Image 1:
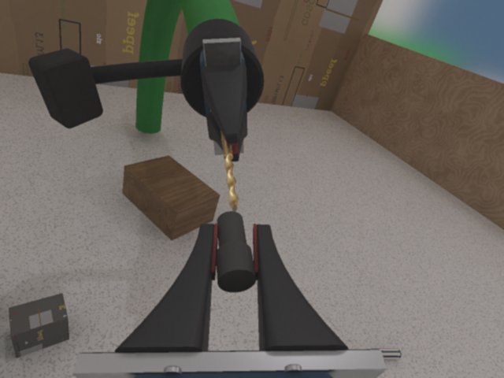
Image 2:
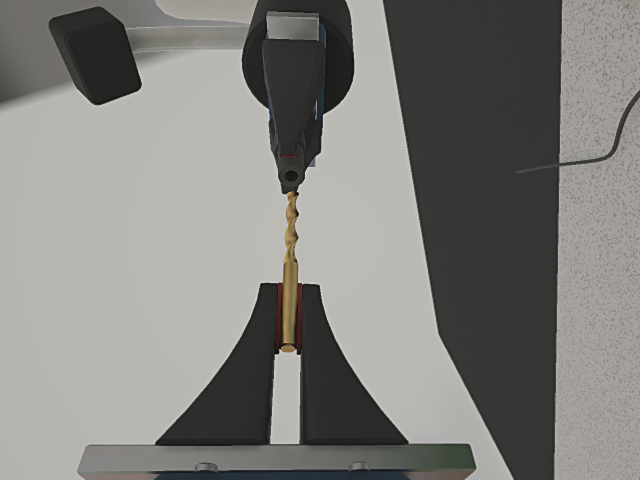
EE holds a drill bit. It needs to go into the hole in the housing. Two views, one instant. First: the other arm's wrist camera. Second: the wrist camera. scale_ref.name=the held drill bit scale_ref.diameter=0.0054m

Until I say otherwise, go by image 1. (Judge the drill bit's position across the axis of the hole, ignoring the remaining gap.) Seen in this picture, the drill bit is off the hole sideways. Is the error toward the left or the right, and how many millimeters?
Toward the right, 3 mm
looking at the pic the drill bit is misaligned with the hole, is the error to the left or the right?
to the right
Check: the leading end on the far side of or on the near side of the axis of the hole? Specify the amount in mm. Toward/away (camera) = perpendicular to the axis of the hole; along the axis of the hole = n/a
far side, 1 mm
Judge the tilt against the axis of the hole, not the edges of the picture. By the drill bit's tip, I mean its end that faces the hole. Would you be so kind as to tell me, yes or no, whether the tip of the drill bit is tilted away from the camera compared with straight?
Yes
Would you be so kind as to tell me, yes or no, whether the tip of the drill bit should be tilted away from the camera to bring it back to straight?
No
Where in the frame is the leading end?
(234, 208)
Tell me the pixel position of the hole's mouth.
(229, 219)
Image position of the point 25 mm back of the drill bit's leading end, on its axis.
(230, 175)
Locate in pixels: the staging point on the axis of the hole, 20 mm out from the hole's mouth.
(226, 192)
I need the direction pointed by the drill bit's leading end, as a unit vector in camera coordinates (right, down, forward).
[0.13, 0.68, -0.73]
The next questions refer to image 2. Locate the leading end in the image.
(293, 193)
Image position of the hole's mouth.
(291, 176)
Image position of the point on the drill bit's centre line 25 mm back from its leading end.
(291, 234)
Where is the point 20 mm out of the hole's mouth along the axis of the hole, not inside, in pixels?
(293, 206)
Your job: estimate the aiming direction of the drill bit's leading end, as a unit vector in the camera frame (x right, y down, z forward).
[-0.03, -0.71, 0.70]
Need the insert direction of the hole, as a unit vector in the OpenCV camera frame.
[-0.08, -0.71, 0.70]
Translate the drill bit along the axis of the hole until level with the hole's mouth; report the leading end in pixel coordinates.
(292, 182)
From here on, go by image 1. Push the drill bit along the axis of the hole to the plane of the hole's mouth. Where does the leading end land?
(236, 220)
